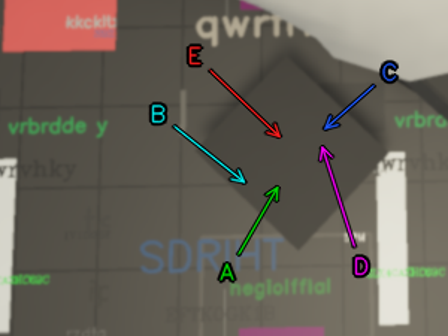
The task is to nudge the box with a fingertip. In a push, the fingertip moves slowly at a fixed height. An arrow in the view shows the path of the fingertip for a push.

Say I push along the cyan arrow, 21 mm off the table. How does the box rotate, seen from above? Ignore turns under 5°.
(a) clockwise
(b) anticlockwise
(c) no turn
b

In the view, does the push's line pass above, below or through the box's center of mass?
Below it

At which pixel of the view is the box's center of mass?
(296, 152)

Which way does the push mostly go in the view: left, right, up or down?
right

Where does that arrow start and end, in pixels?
From (174, 126) to (244, 181)
